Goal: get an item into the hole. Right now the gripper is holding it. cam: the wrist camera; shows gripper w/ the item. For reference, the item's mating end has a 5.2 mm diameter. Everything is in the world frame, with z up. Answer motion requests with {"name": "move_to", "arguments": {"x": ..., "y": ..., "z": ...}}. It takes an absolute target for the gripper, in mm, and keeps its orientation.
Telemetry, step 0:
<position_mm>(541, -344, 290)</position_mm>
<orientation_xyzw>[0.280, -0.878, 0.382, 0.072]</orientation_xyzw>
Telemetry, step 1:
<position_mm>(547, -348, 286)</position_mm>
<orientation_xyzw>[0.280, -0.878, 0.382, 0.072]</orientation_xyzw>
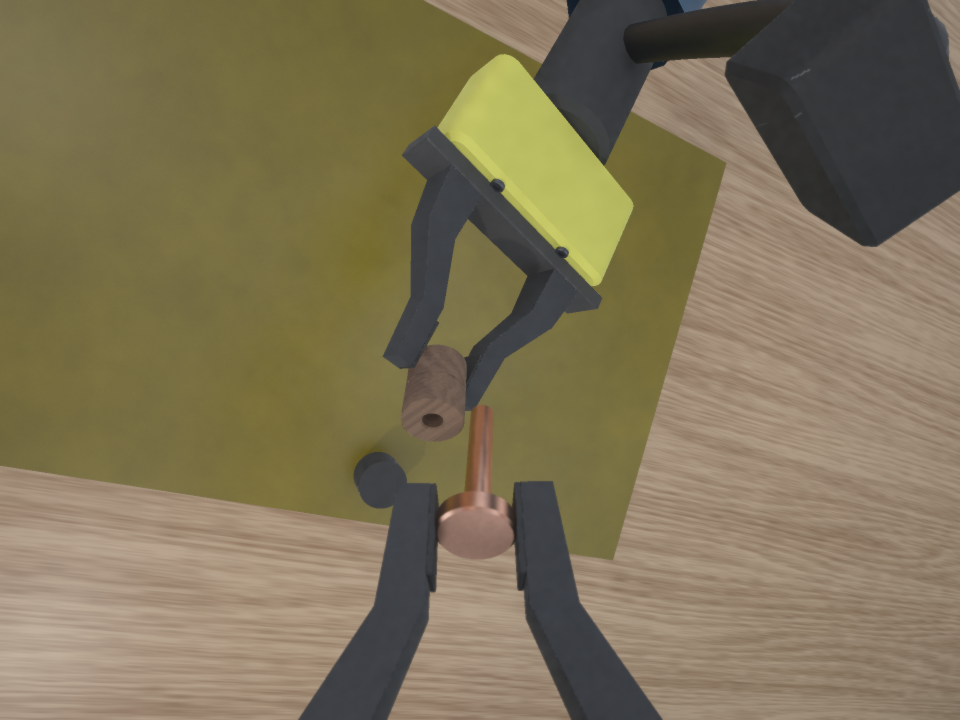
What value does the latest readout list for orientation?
[0.280, -0.878, 0.382, 0.072]

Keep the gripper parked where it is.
{"name": "move_to", "arguments": {"x": 547, "y": -348, "z": 286}}

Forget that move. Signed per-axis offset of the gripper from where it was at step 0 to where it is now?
(6, -4, -4)
